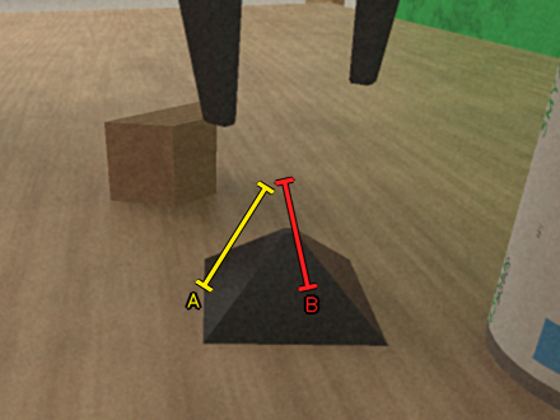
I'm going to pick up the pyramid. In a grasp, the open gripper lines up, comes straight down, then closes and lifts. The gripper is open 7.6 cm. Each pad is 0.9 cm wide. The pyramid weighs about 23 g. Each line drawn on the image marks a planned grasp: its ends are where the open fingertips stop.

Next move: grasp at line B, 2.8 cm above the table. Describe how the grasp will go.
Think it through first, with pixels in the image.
Open fingertips: [307, 287] and [284, 181]
Way in: clear.
Between the pads: nothing. They close 0.3 cm short of it.
Answer: The fingers miss it, and close on air.
